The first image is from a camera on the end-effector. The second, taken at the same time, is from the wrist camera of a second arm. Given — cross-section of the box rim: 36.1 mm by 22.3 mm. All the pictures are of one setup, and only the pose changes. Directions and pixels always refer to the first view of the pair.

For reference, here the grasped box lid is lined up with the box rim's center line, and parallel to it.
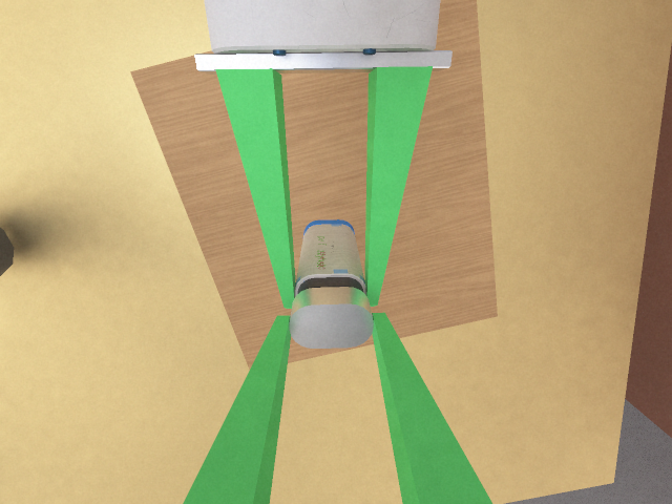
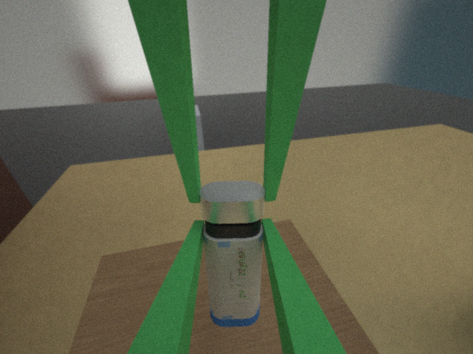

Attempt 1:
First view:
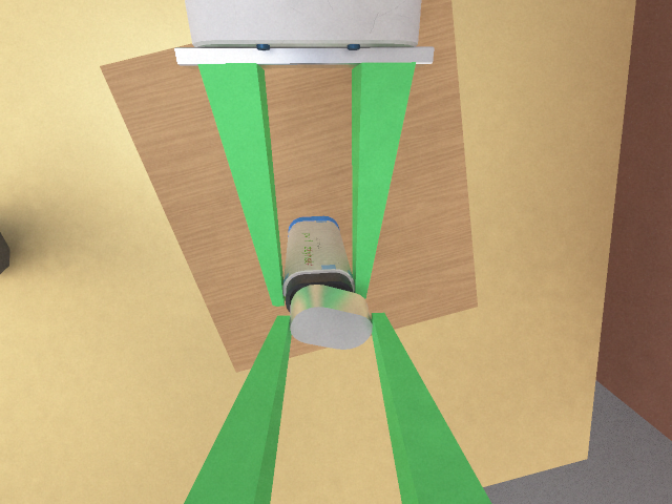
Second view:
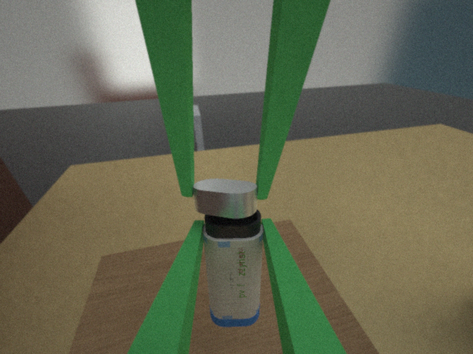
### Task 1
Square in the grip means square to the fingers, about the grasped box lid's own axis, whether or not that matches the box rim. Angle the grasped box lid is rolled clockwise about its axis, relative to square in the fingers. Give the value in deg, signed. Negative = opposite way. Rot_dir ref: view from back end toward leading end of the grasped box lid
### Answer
24
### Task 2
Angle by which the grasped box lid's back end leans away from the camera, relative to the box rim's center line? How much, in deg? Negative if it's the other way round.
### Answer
10
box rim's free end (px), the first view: [320, 300]

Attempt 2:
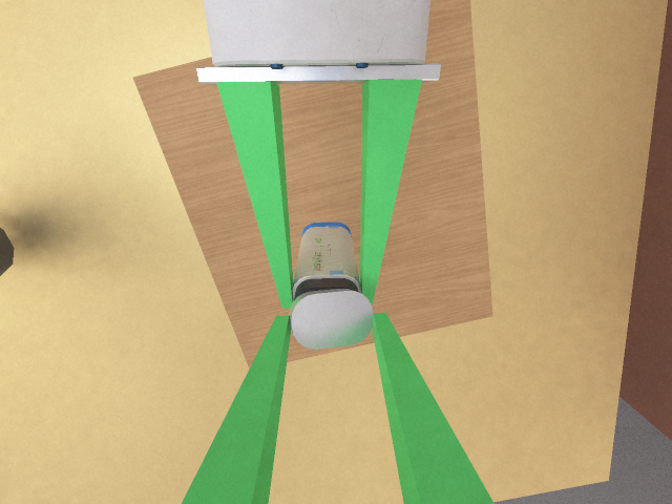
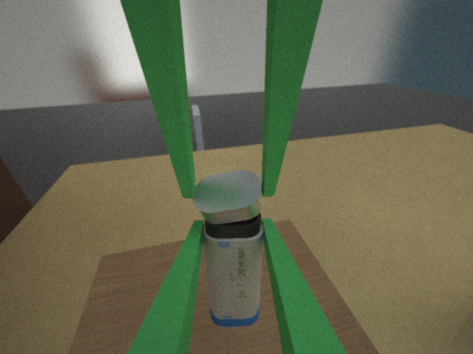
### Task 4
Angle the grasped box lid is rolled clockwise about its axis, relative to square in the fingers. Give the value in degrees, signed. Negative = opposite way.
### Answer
-3
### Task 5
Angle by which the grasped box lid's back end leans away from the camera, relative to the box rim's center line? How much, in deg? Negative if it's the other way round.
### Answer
-28
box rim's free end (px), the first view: [327, 304]

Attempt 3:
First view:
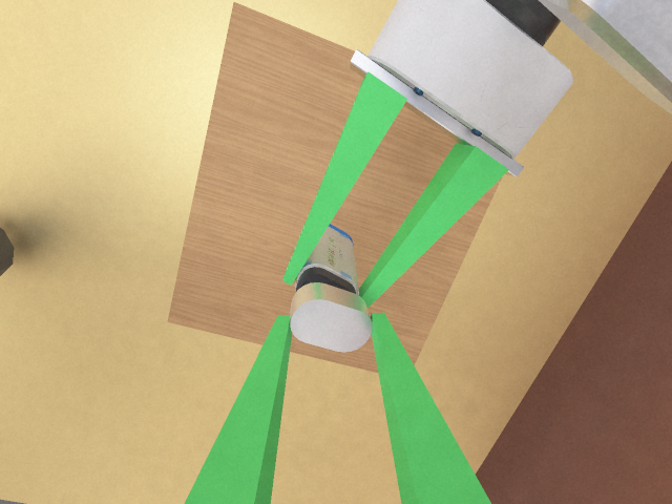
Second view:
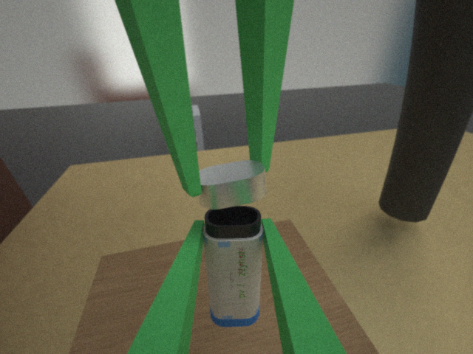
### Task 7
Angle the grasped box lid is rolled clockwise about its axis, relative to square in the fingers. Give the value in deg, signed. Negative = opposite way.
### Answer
25
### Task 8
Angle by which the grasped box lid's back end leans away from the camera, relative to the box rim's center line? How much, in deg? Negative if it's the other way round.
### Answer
3
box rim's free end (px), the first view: [326, 297]

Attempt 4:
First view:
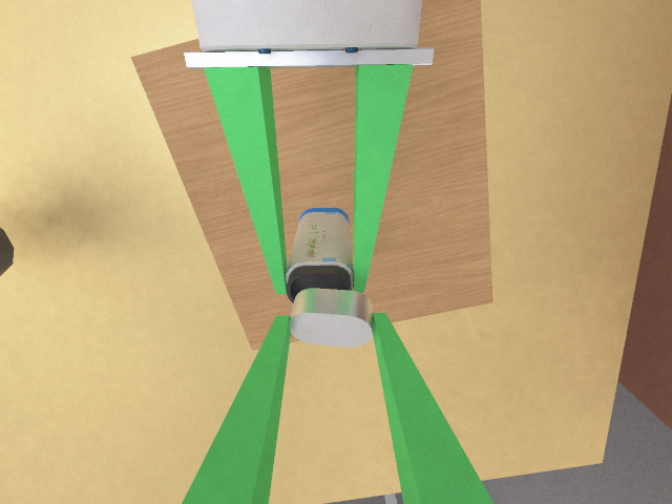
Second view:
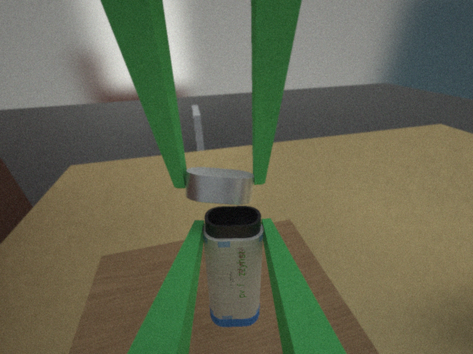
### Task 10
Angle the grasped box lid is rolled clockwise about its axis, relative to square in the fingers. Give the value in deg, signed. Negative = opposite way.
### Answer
-1
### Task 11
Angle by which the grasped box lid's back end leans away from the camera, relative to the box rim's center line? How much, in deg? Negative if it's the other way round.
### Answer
13
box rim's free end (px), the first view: [318, 291]
